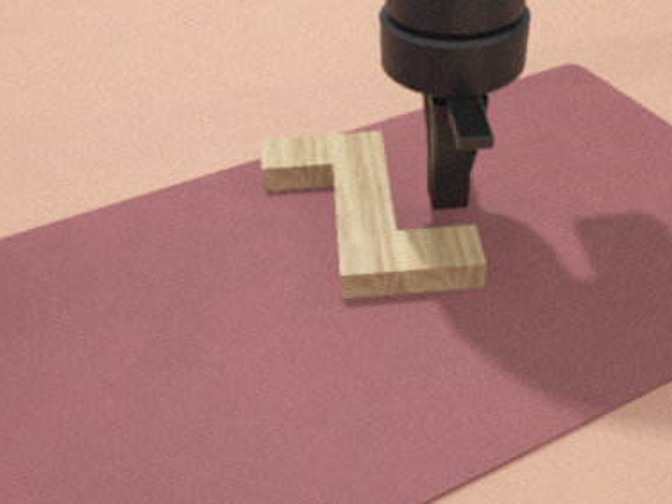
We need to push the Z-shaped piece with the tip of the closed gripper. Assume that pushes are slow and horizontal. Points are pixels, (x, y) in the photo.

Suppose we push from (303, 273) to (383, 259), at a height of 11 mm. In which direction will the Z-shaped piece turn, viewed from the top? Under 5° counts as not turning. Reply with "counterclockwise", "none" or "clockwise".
counterclockwise
